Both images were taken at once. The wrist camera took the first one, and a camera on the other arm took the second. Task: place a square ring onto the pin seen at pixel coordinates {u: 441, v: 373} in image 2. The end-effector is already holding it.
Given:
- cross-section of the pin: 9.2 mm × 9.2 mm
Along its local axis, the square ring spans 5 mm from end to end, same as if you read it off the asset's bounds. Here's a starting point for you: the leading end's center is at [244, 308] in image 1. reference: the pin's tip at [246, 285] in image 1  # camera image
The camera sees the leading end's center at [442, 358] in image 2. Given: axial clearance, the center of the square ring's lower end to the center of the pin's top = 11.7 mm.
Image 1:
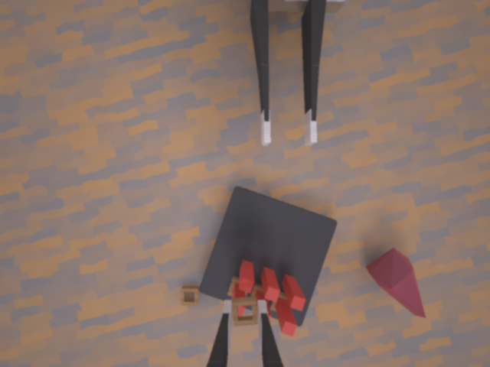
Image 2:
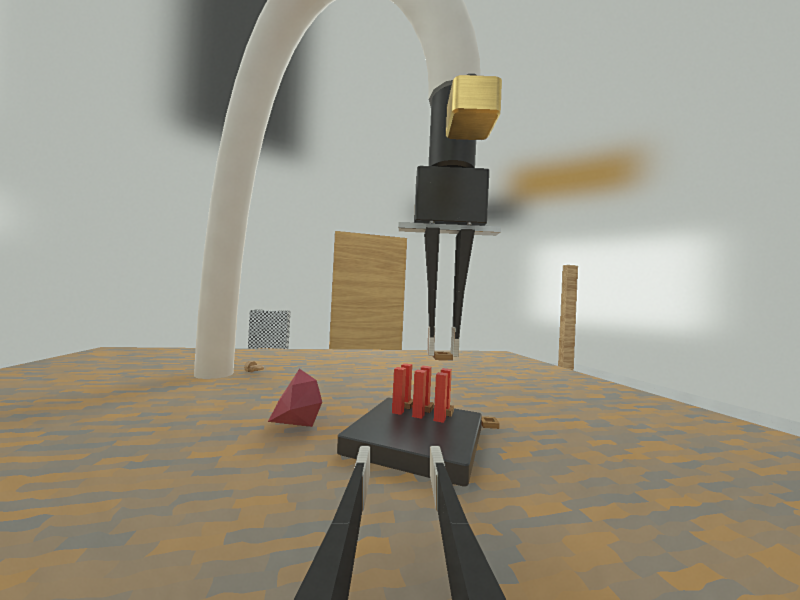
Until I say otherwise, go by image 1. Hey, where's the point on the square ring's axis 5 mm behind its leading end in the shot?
[244, 312]
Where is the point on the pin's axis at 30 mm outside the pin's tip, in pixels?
[247, 306]
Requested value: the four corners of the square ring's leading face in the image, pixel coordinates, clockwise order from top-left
[232, 298], [255, 296], [257, 319], [234, 321]
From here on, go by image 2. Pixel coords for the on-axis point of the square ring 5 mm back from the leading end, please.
[442, 353]
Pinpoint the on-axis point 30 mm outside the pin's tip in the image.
[443, 341]
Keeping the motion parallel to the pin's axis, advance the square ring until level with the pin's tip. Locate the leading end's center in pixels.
[441, 371]
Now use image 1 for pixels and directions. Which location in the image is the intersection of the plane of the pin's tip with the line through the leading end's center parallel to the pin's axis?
[244, 300]
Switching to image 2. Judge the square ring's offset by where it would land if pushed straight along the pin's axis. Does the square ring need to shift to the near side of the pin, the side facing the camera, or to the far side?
near
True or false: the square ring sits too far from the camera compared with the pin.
True
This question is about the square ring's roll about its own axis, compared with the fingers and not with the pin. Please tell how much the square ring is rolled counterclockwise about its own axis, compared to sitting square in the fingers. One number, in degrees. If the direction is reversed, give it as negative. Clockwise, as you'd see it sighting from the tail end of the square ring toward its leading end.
4
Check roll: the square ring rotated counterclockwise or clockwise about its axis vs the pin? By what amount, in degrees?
counterclockwise, 24°
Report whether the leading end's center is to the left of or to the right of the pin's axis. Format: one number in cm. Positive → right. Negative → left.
-0.03
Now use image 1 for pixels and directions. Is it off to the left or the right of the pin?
left
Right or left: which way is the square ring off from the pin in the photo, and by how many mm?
Left, 1.4 mm
